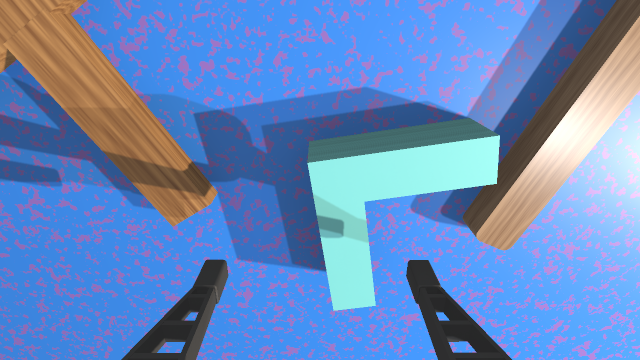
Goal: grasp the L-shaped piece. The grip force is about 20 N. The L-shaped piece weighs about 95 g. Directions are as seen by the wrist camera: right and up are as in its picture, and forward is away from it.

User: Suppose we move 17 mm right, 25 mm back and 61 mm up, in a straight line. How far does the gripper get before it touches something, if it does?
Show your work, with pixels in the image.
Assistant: Path of the gripper's tip: [317, 268] to [363, 118]
Height above the table: 51 mm to 49 mm
Nothing is in the way.
Answer: All the way
